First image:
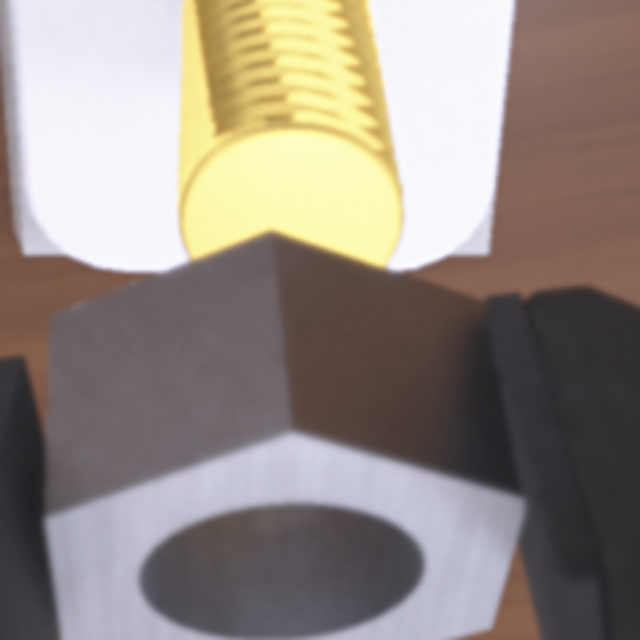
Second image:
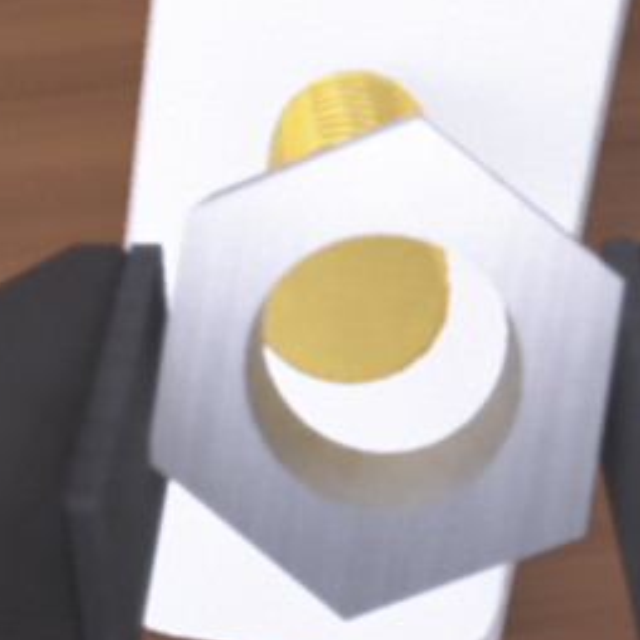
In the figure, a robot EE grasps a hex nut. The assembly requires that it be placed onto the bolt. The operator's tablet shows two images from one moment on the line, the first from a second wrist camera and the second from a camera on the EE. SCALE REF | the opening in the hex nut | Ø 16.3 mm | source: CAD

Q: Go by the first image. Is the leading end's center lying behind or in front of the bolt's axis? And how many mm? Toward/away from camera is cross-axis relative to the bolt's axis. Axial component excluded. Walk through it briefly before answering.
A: The first image: leading end at [263, 376], bolt at [291, 223]
The second image: leading end at [383, 329], bolt at [347, 296]
Let g be the gap along the axis, d the offset away from the first image's camera, and s the offset to the right in the first image
s ≈ -2.4 mm
In the first image it looks 9.3 mm out along the axis: 0.57 g + 0.82 d + 0.02 s = 9.3
In the second image it looks 2.1 mm out along the axis: 0.43 g - 0.9 d - 0.04 s = 2.1
Solving: g = 11.6 mm, d = 3.3 mm
Final answer: 3.3 mm behind
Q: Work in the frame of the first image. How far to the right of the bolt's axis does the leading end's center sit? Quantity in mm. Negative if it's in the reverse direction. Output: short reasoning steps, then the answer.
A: Leading end at [263, 376], bolt at [291, 223]
Gap along the axis ≈ 11.7 mm
Pushed straight on, it lands at [258, 265]
Its miss has a component of 35.0 px to the left
Scale that way ≈ 14.77 px/mm
Offset = 35.0 / 14.77 = 2.4 mm
Final answer: -2.4
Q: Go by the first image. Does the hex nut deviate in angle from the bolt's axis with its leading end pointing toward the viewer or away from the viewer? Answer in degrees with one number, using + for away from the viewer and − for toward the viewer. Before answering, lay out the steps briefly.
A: If it were straight, the hex nut would be seen about 40° from end-on
It's seen about 56° from end-on
Its back end leans 56 - 40 = 16° away from the viewer, so its leading end points toward the viewer
Final answer: -16
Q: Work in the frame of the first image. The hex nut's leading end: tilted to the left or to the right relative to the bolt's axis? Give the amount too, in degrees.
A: 2° left
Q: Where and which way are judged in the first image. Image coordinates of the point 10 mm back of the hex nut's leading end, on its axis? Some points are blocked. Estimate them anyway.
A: [276, 519]
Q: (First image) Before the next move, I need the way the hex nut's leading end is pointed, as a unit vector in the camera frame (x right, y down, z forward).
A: [-0.03, -0.73, 0.68]
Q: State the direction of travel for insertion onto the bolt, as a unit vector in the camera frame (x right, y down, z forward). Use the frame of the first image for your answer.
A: [0.03, -0.52, 0.86]
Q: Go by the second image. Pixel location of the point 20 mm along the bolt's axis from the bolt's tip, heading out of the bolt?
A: [342, 434]
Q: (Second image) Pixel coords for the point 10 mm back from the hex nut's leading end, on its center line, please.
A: [382, 359]
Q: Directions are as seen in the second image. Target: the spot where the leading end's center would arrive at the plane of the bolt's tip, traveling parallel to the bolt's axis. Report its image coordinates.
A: [382, 258]
